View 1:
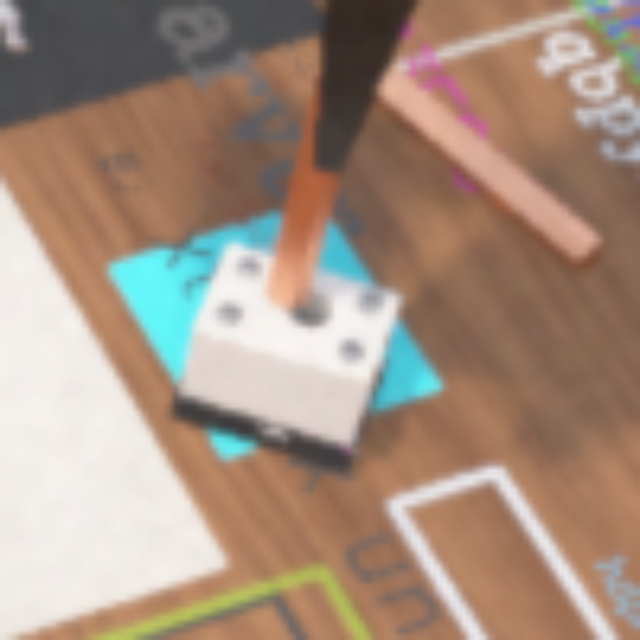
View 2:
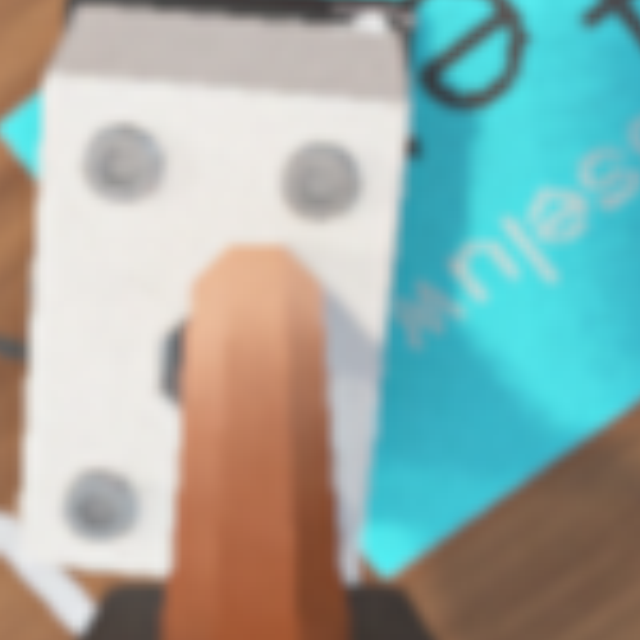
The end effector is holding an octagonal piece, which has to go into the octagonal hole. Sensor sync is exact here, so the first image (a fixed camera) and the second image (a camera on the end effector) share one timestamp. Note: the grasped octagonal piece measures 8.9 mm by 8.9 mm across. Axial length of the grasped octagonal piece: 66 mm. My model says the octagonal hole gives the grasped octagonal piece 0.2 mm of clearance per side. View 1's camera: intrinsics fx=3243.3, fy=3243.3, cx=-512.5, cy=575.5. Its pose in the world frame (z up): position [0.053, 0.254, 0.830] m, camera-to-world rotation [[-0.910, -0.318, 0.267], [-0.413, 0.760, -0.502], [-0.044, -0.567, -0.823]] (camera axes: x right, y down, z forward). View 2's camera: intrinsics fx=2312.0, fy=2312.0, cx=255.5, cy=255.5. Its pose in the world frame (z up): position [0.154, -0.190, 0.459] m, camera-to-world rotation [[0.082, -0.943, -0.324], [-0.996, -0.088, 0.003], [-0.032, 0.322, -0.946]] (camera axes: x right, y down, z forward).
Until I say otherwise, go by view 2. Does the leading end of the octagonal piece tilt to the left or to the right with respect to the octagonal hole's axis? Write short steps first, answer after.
Leading end at (255,302)
30 mm back along its center line: (255,485)
If it were straight, that would be at (239,483)
The difference has a component of 16.9 px to the right
At about 17.62 px/mm, that's 16.9 / 17.62 = 1.0 mm
Its rear end leans asin(1.0 / 30) = 2° that way, so its leading end points to the left
So: Left
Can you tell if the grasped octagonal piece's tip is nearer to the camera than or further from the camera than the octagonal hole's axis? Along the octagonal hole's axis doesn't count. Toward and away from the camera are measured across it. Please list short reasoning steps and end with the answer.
View 2: leading end at (255,302), octagonal hole at (227,372)
View 1: leading end at (286,294), octagonal hole at (309,308)
Let g be the gap along the axis, d the offset away from view 2's camera, and s the offset to the right in view 2
s ≈ 1.5 mm
In view 2 it looks -5.0 mm out along the axis: 0.37 g + 0.93 d - 0.01 s = -5.0
In view 1 it looks 1.8 mm out along the axis: 0.65 g - 0.09 d + 0.76 s = 1.8
Solving: g = 0.3 mm, d = -5.5 mm
So: Nearer
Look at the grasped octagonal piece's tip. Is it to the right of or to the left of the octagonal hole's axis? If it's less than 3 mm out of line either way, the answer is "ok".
ok
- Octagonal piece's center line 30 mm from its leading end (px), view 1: (312,193)
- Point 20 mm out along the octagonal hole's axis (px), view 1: (326,244)
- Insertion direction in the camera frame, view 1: [0.04, 0.57, 0.82]
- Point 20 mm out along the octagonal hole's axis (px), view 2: (212,491)
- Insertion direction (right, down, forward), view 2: [0.03, -0.32, 0.95]
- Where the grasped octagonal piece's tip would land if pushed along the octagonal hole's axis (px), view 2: (256,301)
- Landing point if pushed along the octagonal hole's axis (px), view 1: (286,295)
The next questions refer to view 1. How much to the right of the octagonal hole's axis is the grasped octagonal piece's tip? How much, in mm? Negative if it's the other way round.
-5.2
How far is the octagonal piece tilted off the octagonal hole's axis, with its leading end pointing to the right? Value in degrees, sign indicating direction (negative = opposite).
0
